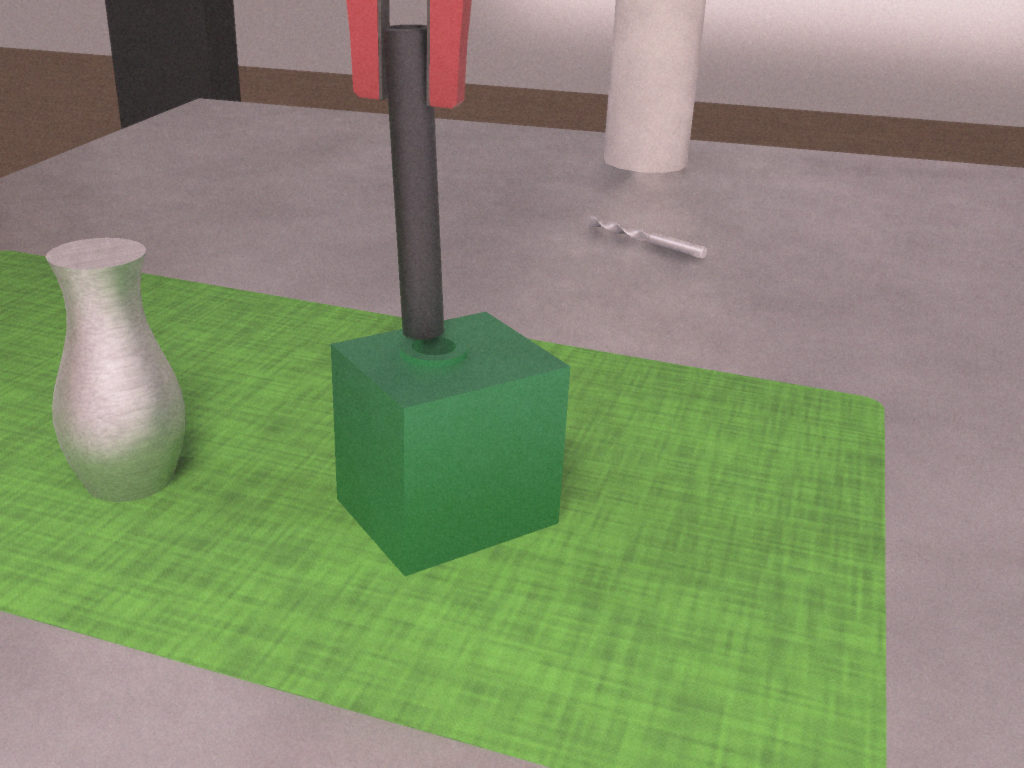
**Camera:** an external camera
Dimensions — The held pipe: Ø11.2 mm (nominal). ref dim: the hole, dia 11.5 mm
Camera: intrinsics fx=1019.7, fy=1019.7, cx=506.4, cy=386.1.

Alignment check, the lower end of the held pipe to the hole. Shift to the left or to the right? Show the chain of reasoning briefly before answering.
Tip at (423, 331), hole at (434, 345)
Gap along the axis ≈ 0.5 mm
Pushed straight in, it lands at (423, 332)
Its miss has a component of 10.7 px to the left
Scale that way ≈ 3.8 px/mm
Offset = 10.7 / 3.8 = 2.8 mm
Answer: right

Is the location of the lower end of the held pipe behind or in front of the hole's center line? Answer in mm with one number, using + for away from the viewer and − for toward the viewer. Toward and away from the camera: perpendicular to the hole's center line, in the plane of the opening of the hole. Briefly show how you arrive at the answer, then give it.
Tip at (423, 331), hole at (434, 345)
Gap along the axis ≈ 0.5 mm
Pushed straight in, it lands at (423, 332)
Its miss has a component of 13.0 px away from the viewer
Scale that way ≈ 1.55 px/mm
Offset = 13.0 / 1.55 = 8.4 mm
Answer: +8.4

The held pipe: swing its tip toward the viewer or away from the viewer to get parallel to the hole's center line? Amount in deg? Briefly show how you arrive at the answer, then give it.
If it were straight, the held pipe would be seen about 66° from end-on
It's seen about 68° from end-on
Its top leans 68 - 66 = 2° away from the viewer, so its tip points toward the viewer
Answer: away, 2°

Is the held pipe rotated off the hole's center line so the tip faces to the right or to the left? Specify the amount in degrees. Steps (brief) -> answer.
Tip at (423, 331)
50 mm back along its center line: (413, 143)
If it were straight, that would be at (424, 144)
The difference has a component of 10.9 px to the left
At about 4.09 px/mm, that's 10.9 / 4.09 = 2.7 mm
Its top leans asin(2.7 / 50) = 3° that way, so its tip points to the right
Answer: right, 3°

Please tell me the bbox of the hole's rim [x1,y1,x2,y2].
[412, 336, 455, 355]
